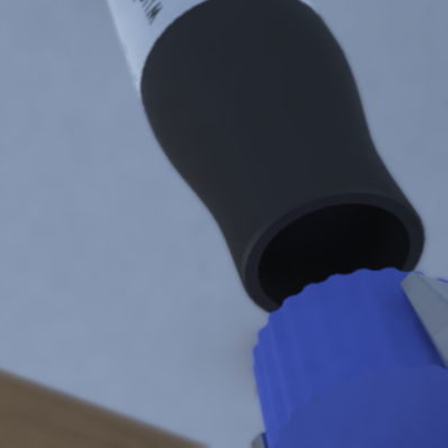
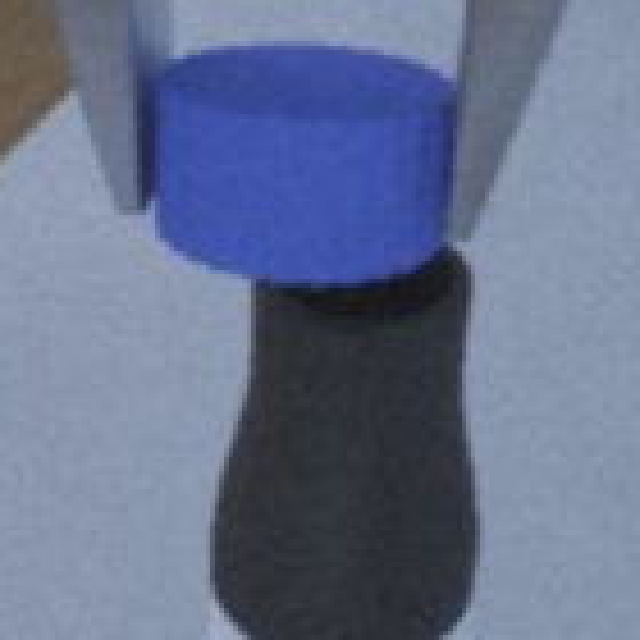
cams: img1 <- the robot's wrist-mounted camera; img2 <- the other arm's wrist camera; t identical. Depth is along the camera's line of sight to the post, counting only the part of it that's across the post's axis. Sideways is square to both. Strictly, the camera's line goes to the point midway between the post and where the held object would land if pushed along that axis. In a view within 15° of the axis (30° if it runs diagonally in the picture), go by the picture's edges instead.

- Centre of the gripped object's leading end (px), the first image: x=369, y=355
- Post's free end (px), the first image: x=333, y=261
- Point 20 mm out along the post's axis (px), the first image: x=399, y=387
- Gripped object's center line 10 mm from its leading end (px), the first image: x=392, y=419
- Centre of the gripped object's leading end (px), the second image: x=299, y=225
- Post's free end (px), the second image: x=363, y=269
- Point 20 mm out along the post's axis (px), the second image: x=373, y=101
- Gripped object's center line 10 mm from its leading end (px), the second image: x=304, y=130
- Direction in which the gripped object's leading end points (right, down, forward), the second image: [-0.04, 0.94, 0.33]
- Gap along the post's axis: 9 mm
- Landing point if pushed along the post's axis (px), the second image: x=297, y=297
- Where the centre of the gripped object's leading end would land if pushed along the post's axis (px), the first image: x=343, y=305
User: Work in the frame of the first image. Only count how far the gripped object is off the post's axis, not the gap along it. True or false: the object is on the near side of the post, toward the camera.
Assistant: False
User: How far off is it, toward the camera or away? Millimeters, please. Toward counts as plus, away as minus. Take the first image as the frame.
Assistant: -9 mm
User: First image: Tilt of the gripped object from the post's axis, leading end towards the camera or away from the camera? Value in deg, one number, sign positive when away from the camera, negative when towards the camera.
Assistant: 8
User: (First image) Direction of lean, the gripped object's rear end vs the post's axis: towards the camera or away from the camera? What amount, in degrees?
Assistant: 8° towards
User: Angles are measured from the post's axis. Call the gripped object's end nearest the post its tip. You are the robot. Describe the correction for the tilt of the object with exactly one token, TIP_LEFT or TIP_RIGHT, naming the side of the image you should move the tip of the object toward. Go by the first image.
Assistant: TIP_LEFT
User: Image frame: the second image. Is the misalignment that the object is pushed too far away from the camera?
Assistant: No
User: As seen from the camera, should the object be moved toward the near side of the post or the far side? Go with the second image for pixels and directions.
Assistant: far
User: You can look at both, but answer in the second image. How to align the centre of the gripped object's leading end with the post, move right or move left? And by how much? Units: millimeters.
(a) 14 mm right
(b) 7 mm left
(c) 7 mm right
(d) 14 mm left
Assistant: c
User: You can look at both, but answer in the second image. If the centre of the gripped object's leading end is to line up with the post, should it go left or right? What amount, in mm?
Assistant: 7 mm right
